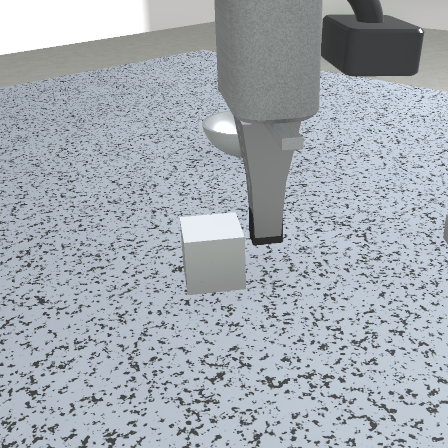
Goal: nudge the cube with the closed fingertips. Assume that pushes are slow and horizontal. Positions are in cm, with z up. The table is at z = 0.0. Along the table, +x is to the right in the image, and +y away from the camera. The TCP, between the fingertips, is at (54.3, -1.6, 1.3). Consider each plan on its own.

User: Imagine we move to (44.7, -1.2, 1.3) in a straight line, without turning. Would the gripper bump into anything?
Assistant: Yes

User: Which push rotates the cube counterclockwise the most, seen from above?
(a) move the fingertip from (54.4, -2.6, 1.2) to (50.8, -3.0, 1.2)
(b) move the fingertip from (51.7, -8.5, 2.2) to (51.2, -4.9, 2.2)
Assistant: (a)

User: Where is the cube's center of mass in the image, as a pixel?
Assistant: (212, 252)
